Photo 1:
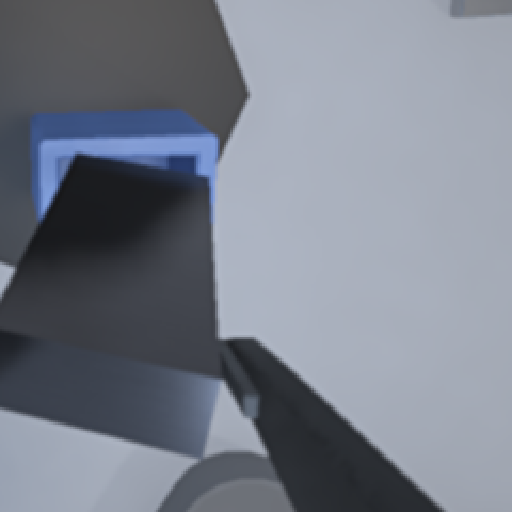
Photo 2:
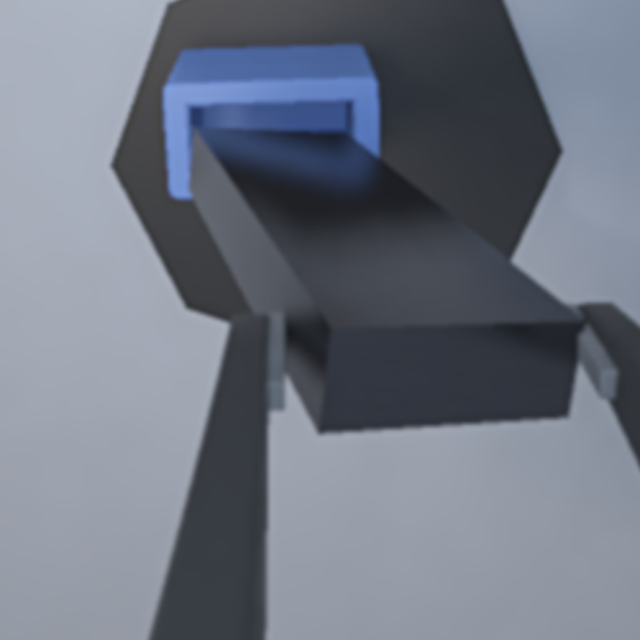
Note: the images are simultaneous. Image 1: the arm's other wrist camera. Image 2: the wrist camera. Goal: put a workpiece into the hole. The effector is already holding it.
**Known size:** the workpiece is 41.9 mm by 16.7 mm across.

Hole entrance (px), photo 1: [128, 186]
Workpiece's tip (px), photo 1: [137, 188]
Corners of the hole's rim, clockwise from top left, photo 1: [59, 159], [197, 155], [195, 212], [60, 216]
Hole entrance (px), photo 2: [272, 139]
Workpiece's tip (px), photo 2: [269, 160]
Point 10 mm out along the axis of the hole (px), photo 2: [272, 151]
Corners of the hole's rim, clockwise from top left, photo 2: [188, 107], [354, 102], [354, 170], [192, 175]
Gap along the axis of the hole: 10.5 mm
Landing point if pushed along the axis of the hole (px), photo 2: [269, 147]
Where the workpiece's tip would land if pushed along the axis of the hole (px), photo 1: [131, 179]

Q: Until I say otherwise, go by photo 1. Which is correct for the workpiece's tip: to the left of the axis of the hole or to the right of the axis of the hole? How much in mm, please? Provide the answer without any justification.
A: 0.8 mm right

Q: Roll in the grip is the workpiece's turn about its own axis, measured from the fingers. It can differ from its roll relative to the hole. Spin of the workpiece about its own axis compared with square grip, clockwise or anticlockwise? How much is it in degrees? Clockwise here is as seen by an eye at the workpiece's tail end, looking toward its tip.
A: 8 deg clockwise

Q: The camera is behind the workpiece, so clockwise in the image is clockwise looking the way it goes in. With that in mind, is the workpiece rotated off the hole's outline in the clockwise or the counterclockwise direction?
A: It's rotated off in the clockwise direction.

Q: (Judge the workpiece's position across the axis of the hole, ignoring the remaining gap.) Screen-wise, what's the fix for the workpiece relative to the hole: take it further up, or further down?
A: Take it further down on the screen.

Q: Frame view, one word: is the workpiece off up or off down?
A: up

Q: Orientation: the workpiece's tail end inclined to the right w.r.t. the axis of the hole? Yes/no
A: No

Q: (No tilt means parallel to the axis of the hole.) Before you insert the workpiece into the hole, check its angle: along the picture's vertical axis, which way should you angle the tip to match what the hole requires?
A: Down

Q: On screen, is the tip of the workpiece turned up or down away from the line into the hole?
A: up

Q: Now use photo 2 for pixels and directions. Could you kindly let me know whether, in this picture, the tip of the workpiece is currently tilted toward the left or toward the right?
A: The tip is tilted toward the left.

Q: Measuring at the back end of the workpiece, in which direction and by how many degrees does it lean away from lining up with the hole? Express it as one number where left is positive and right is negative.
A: -15°
